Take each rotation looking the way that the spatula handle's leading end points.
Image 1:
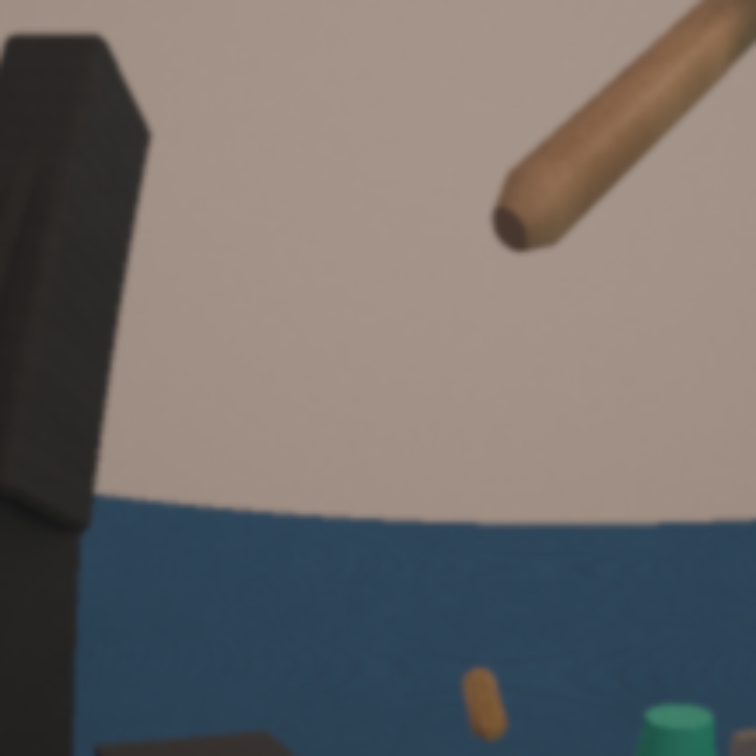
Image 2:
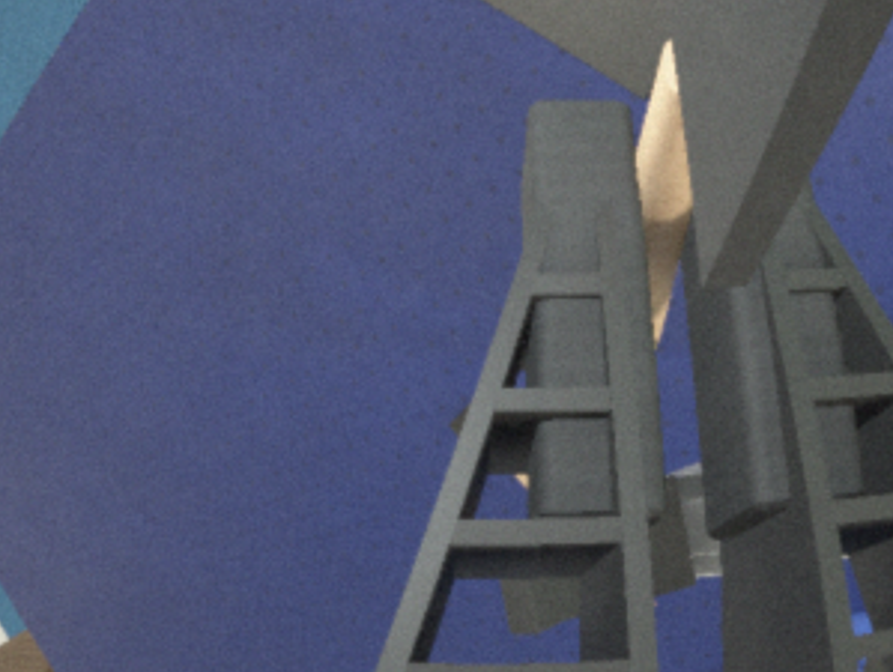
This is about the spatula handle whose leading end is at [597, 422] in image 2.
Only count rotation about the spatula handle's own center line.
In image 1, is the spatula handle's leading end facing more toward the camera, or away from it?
Toward
